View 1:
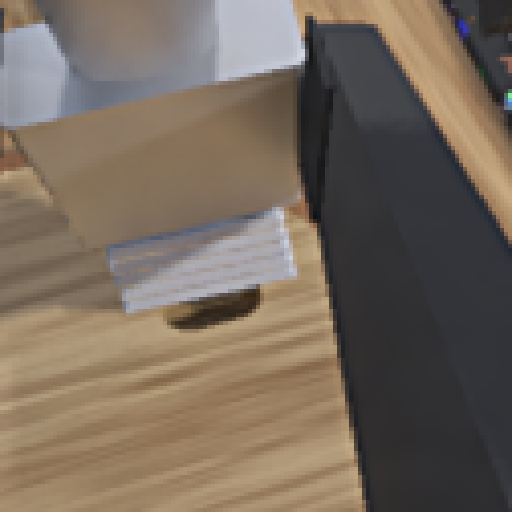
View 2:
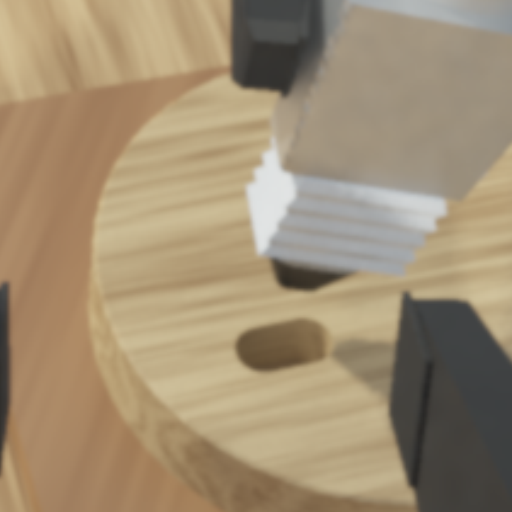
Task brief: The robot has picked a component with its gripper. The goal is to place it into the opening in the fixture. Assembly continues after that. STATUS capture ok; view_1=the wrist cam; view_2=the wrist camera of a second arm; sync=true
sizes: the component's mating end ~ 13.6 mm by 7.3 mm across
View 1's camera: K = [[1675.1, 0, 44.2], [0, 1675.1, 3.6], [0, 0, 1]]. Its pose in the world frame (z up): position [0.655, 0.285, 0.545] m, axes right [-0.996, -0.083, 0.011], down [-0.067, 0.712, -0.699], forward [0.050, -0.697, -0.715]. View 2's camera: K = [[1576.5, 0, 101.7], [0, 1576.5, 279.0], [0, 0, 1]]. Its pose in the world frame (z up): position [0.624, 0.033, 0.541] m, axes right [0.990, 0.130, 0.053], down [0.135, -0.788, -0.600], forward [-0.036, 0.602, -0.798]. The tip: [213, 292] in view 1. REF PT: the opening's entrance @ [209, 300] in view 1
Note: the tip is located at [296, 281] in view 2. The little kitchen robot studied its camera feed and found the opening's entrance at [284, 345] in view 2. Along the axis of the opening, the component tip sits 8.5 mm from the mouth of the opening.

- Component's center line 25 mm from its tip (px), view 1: [182, 184]
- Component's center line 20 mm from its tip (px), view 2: [355, 179]
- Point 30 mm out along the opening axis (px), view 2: [319, 205]
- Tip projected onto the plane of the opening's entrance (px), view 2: [287, 317]
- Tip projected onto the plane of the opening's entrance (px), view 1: [208, 331]
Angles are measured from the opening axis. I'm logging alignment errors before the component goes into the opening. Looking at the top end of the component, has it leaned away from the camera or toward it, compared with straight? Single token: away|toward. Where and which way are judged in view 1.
toward
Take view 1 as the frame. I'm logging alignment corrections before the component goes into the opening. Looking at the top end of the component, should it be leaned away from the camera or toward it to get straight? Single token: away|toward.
away
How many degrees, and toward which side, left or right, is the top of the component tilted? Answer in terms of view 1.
12 degrees, left
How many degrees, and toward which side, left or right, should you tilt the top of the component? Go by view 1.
12 degrees, right
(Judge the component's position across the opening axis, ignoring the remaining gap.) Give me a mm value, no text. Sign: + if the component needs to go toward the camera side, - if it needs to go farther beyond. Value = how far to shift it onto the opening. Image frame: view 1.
-4.7
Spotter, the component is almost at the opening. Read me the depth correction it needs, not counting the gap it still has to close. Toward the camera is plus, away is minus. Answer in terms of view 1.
-4.7 mm
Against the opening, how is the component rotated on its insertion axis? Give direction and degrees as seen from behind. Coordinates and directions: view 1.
Clockwise 13°
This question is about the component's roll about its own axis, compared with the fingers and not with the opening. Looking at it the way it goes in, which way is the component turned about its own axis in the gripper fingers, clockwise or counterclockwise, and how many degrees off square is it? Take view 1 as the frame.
8° counterclockwise
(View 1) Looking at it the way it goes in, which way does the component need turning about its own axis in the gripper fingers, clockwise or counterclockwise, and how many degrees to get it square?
8° clockwise
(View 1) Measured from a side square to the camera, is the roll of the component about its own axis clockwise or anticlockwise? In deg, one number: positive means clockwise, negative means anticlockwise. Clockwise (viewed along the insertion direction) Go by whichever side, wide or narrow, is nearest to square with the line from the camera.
4
